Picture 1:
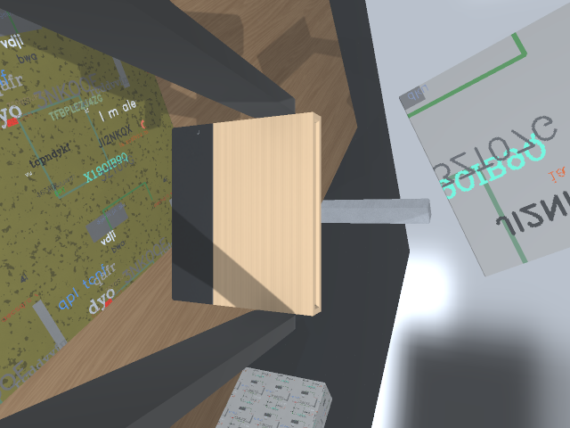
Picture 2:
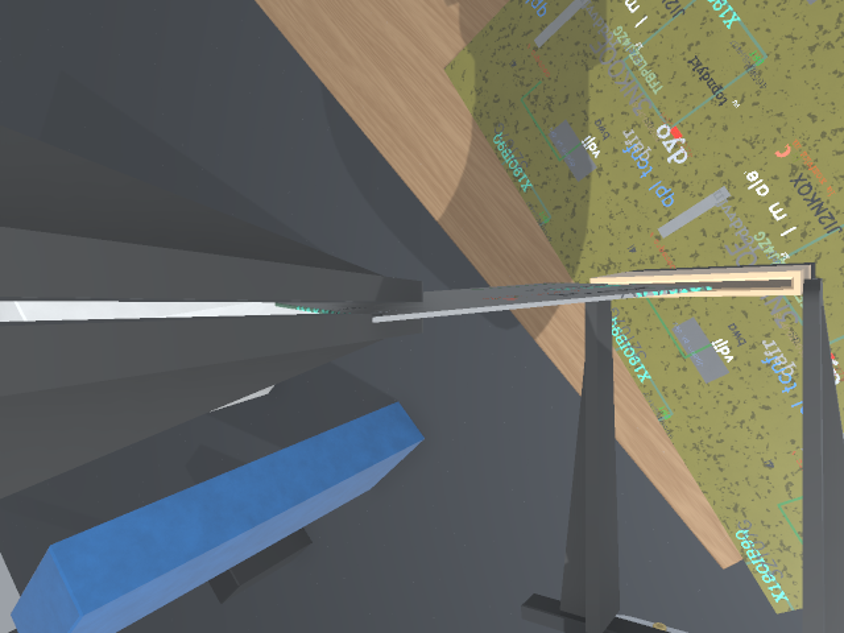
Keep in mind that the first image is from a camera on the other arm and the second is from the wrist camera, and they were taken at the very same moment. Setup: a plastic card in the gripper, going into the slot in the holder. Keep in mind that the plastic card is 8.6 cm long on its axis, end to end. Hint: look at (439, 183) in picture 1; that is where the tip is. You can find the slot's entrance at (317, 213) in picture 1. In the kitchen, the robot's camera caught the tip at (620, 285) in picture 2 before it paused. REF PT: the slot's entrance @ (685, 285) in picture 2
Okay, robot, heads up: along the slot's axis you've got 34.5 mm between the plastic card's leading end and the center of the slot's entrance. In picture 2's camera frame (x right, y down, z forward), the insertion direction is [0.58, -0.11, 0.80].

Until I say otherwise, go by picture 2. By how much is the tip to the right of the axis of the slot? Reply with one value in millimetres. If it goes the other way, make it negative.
-9
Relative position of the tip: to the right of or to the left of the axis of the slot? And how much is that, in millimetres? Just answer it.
9 mm left
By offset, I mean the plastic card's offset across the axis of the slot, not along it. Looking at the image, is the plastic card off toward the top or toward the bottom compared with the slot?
It's off toward the top of the image.
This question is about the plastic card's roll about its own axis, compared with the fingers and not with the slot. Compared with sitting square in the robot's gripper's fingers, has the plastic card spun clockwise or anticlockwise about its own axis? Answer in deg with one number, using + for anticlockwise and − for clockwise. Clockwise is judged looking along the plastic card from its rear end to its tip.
-3
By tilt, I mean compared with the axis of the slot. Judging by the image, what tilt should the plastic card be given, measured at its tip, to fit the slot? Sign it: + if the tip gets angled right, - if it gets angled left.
-24°
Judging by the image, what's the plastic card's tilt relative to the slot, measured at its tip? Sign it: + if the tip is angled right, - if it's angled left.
24°
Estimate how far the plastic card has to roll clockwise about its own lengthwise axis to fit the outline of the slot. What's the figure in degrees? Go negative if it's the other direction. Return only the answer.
-1
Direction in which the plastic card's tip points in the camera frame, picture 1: [-0.83, 0.41, 0.38]
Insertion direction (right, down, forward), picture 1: [-0.90, 0.00, 0.44]
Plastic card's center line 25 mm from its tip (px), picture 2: (549, 291)
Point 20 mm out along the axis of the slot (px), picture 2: (668, 291)
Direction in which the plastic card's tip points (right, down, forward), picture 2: [0.87, -0.08, 0.49]
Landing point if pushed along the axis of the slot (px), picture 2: (657, 277)
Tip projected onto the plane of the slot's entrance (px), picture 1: (320, 186)
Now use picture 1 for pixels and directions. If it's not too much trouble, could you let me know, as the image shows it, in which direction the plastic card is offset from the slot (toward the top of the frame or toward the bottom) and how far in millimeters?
Toward the top of the frame, 8 mm
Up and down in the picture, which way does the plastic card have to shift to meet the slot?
Down
